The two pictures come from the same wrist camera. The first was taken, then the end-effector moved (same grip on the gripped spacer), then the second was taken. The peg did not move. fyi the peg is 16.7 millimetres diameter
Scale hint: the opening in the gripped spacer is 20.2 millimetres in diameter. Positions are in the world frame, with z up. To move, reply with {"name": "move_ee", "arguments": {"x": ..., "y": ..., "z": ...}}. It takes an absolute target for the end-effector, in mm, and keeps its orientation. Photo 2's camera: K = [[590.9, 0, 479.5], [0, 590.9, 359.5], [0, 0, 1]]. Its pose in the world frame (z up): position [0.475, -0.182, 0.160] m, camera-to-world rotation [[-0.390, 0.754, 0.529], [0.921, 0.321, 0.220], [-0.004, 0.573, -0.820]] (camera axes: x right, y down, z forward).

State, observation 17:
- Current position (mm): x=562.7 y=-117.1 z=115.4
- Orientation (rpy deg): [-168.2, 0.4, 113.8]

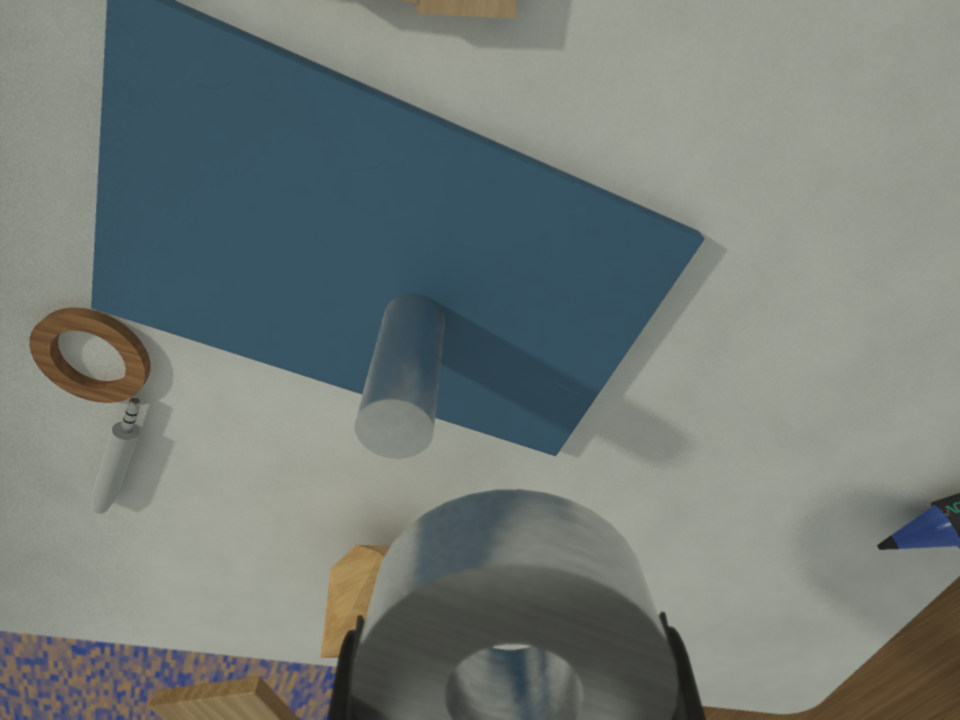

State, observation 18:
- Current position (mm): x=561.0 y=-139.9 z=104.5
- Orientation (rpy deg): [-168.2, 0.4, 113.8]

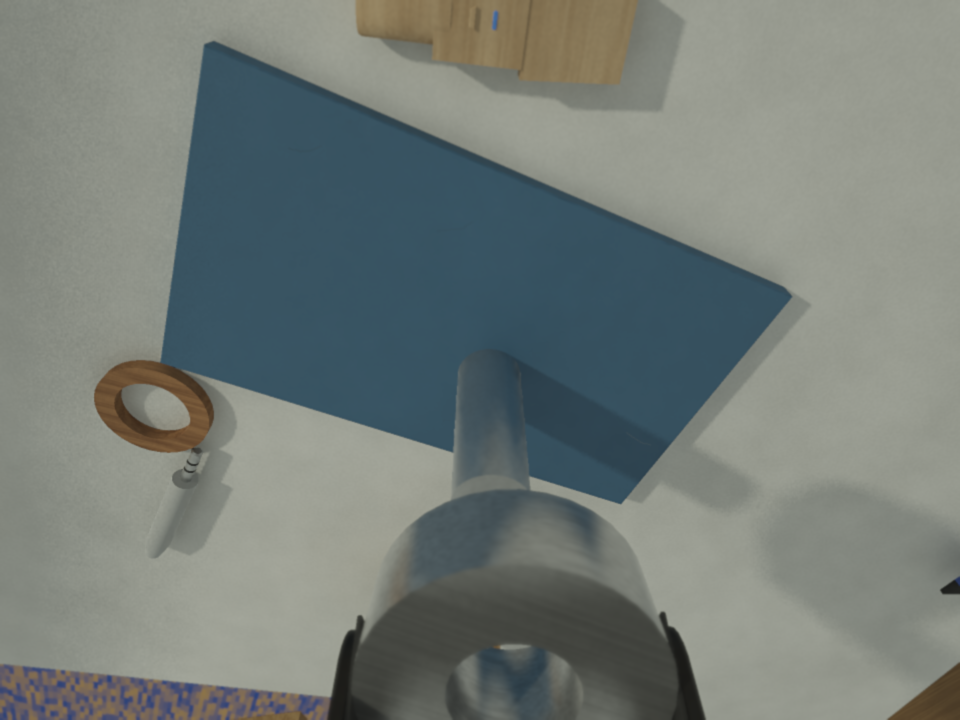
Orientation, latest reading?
[-168.2, 0.4, 113.8]

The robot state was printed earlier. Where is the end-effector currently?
x=561.0 y=-139.9 z=104.5

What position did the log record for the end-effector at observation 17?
x=562.7 y=-117.1 z=115.4
